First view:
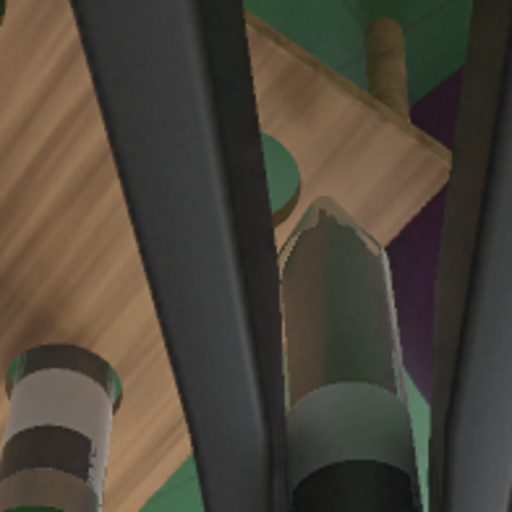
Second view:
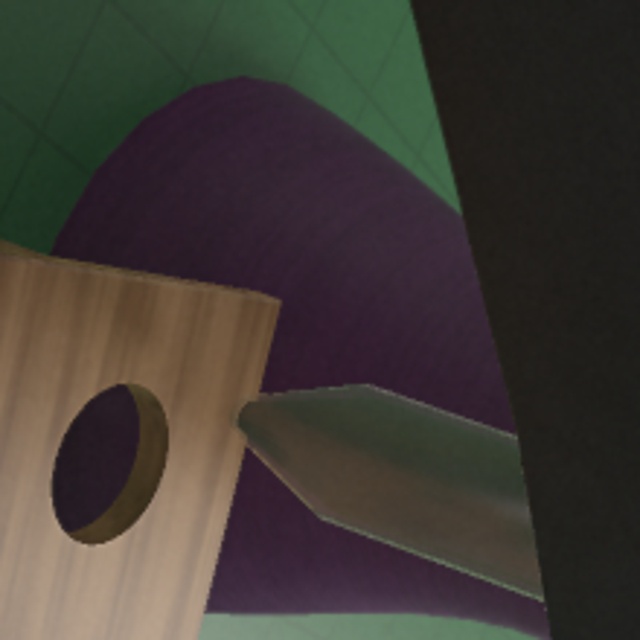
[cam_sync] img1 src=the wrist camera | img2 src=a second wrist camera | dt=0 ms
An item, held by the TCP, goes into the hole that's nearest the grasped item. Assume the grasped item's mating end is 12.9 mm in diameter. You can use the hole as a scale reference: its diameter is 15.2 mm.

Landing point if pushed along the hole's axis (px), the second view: (181,392)
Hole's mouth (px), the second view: (112,464)
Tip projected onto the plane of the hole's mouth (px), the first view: (323,174)

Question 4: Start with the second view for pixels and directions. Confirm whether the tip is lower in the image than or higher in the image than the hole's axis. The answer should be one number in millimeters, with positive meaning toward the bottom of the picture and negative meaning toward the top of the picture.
-8

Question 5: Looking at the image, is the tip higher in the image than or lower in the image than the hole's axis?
Higher
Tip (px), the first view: (324,207)
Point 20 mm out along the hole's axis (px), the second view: (294,536)
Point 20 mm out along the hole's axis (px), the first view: (231,288)
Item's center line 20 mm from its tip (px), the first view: (336,322)
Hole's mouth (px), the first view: (236,183)
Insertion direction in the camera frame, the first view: [-0.02, -0.75, 0.66]
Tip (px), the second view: (238,413)

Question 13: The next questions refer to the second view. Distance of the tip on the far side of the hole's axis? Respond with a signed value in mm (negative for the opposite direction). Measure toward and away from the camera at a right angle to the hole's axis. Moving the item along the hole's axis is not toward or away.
6

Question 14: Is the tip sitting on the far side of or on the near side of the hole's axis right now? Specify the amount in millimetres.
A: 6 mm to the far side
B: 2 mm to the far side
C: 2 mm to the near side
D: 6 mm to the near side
A

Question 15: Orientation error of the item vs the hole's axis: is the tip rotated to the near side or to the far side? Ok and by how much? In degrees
4° to the near side

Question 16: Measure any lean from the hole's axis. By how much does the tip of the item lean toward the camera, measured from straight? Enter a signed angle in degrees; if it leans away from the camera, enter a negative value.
4°
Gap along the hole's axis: 7 mm

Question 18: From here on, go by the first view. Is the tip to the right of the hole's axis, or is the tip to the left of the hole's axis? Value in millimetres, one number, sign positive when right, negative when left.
10
